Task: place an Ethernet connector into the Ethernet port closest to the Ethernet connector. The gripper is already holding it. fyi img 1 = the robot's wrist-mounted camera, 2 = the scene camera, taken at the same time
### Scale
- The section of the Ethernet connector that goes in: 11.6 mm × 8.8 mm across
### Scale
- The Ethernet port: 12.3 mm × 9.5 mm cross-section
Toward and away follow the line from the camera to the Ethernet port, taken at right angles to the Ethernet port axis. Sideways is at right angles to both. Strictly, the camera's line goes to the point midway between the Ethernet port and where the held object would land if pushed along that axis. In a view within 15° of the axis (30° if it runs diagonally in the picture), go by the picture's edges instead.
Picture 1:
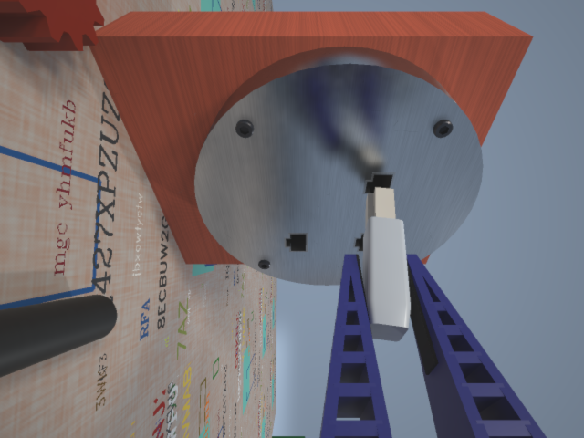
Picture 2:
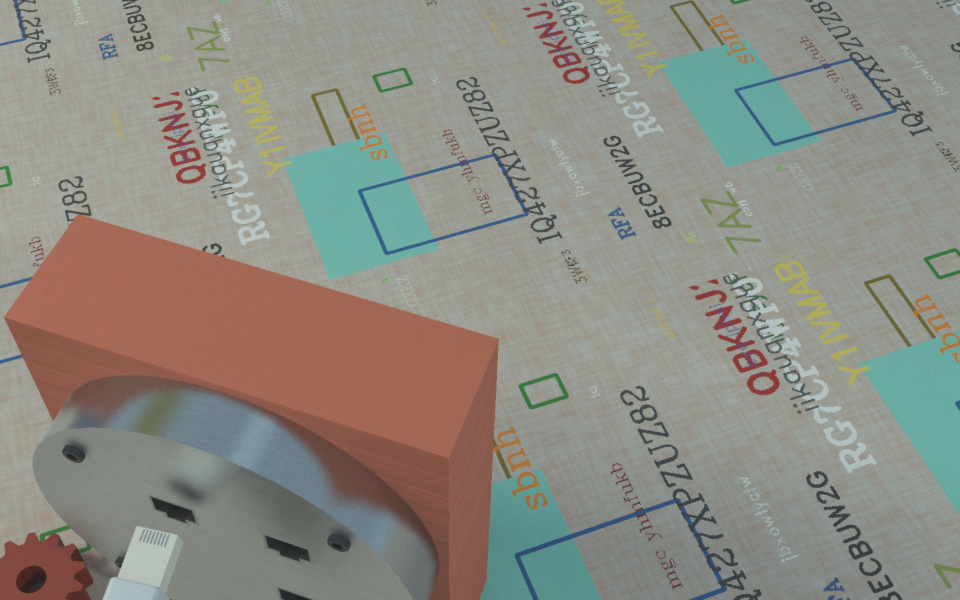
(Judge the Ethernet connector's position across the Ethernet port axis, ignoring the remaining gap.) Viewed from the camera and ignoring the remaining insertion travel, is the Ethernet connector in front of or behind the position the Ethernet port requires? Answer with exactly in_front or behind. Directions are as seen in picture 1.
in_front

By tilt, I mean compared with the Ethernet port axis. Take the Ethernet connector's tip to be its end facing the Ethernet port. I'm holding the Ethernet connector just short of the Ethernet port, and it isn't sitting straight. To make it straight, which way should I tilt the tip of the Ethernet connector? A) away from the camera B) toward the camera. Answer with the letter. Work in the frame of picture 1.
A

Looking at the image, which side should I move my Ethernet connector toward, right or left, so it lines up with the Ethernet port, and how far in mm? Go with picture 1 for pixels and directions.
Right, 0.9 mm

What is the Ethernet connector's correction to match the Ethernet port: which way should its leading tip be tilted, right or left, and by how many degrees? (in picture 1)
Left, 10 degrees

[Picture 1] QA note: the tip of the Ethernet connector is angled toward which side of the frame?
Right

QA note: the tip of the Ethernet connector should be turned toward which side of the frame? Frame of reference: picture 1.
Left
